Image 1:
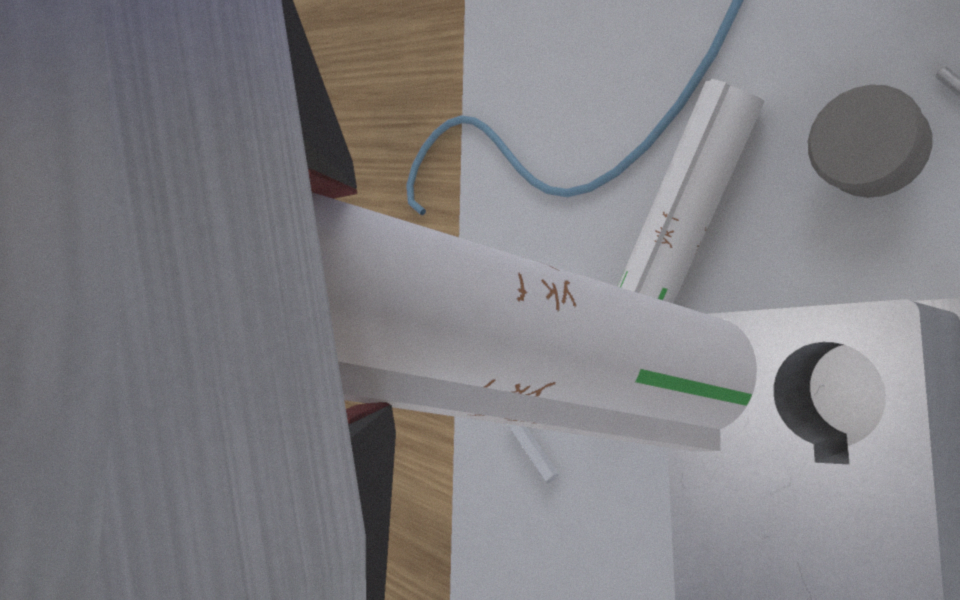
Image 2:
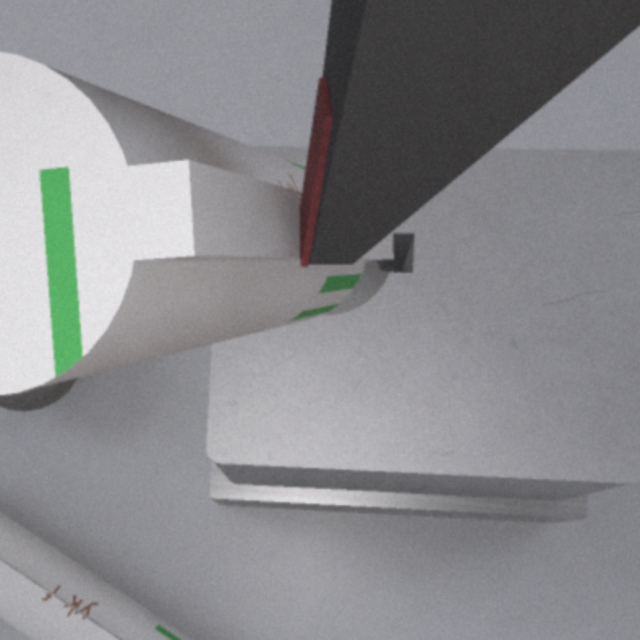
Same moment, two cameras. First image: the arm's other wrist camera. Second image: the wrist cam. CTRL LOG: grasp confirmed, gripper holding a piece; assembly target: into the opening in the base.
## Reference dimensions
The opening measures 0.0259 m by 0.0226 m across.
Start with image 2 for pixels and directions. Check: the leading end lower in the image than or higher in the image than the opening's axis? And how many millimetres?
9.5 mm lower
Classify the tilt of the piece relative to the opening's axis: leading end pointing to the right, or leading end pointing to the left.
right
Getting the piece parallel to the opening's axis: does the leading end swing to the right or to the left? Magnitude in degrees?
11.1 deg left
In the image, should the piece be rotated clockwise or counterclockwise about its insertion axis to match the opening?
clockwise
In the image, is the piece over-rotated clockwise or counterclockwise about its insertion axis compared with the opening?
counterclockwise
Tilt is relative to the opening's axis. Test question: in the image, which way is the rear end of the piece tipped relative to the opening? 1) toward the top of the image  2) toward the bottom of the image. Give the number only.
2
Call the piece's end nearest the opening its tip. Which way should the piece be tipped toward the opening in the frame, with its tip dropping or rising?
dropping
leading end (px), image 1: (706, 374)
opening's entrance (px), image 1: (826, 394)
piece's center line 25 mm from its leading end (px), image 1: (608, 350)
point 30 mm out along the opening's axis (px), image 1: (779, 401)
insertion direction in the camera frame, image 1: [0.65, 0.06, 0.76]
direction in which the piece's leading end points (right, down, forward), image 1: [0.81, 0.21, 0.54]
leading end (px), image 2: (292, 246)
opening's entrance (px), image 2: (327, 251)
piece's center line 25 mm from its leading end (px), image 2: (250, 243)
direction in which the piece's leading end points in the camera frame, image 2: [0.32, -0.16, 0.93]
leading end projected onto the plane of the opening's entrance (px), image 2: (293, 306)
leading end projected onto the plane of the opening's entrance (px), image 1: (778, 370)
